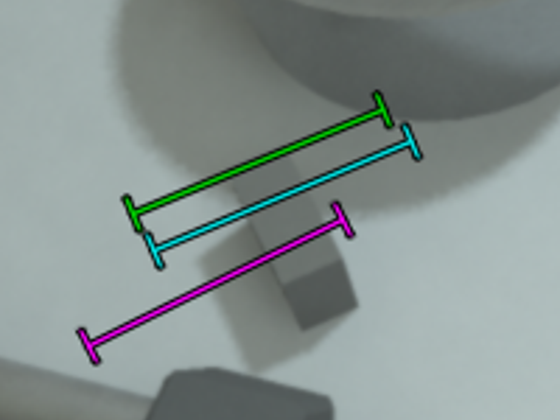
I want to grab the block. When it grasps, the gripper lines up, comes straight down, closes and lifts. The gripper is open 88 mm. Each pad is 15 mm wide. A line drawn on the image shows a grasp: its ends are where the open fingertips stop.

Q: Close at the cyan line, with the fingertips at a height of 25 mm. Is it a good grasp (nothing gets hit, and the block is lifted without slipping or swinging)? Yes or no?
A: Yes
